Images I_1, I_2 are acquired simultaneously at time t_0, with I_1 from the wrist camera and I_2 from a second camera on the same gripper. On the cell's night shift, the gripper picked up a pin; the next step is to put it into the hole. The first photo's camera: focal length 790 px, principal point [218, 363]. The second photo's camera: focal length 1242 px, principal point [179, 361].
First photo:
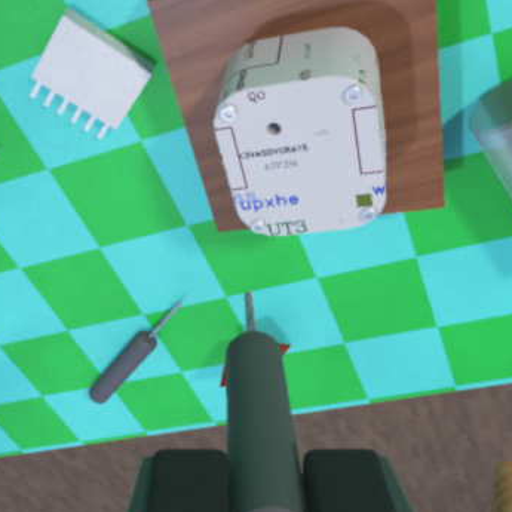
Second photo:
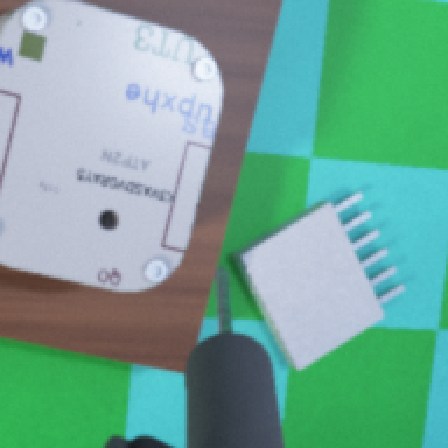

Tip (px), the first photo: [247, 291]
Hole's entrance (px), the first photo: [273, 129]
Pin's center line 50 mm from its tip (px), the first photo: [258, 407]
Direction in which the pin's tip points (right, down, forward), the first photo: [0.00, -0.45, 0.89]
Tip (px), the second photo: [220, 265]
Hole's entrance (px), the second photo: [109, 220]
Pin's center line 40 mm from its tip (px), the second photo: [231, 405]
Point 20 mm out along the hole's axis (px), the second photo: [138, 229]
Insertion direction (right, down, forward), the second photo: [-0.30, -0.19, 0.94]
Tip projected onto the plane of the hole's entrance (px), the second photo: [105, 226]
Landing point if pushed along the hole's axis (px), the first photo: [274, 124]
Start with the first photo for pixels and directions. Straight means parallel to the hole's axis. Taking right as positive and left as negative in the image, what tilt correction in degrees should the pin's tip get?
5°
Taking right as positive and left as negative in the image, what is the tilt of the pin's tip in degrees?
-5°
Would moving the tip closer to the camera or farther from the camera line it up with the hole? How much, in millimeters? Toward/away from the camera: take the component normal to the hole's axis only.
Farther, 1.5 mm
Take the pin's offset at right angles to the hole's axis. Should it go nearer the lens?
No
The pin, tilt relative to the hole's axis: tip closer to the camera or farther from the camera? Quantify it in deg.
Farther, 23°
